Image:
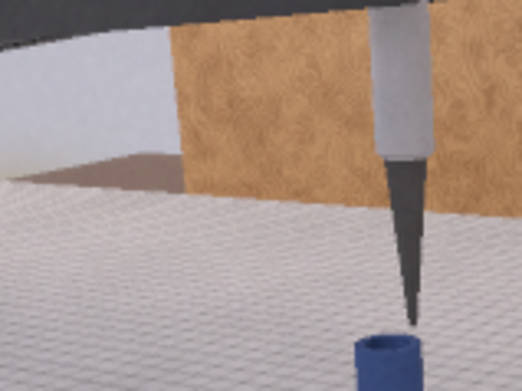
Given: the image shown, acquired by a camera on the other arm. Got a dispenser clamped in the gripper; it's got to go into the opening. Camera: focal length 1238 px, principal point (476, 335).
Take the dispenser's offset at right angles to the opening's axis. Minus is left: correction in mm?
-4.1 mm
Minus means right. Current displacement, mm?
-4.1 mm
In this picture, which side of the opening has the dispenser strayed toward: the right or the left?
It has strayed toward the right.
